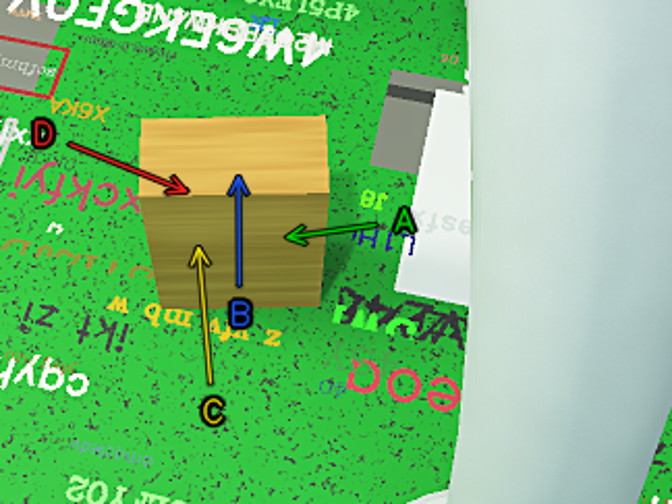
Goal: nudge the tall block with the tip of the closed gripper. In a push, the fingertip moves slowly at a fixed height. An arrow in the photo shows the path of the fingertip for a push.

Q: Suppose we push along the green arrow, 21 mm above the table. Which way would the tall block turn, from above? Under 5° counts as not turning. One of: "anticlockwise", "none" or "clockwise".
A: none
